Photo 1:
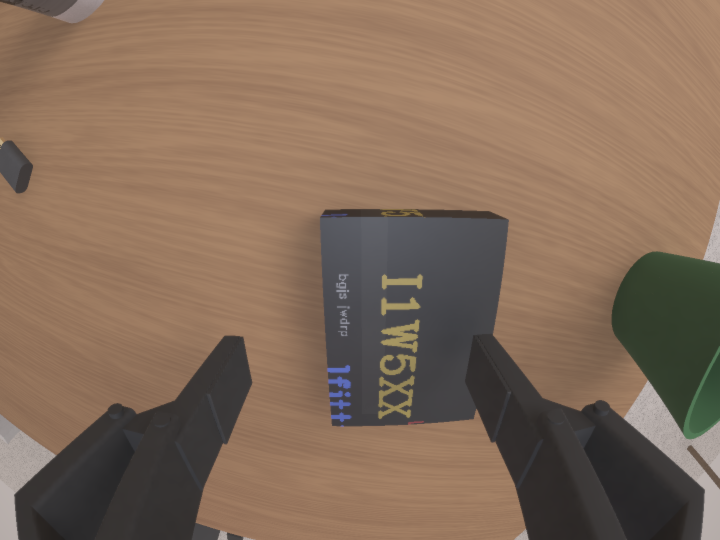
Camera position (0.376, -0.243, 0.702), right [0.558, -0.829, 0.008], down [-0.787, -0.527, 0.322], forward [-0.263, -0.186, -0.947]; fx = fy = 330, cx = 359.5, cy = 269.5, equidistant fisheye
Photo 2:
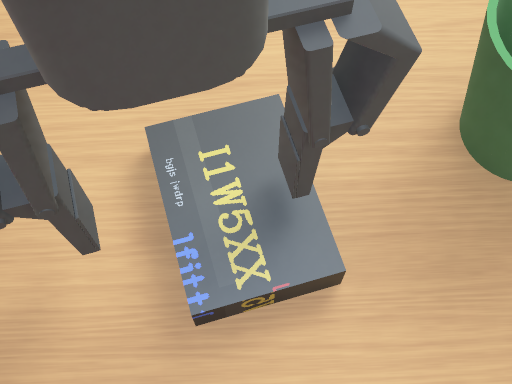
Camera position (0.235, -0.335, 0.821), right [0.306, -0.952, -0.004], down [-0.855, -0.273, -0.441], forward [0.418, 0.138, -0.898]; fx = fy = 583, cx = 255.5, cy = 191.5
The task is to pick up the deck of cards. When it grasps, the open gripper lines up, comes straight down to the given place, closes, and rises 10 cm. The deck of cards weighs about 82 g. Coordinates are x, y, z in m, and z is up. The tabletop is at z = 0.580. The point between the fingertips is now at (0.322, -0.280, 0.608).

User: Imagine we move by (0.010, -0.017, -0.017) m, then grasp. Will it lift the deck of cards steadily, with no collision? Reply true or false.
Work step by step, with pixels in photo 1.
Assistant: Open fingertips: (310, 341) and (501, 335)
Their height above the table: 0.011 m
Way in: clear.
The fingers overlap it by 0.007 m from their tips.
Width at the pads: 0.063 m
Once gripped, the pads press on it head-on.
Weight: about 82 g
Center of mass: (409, 327), 0.004 m horizontally from the middle of where it's gripped
The pads can hold that.
Answer: true
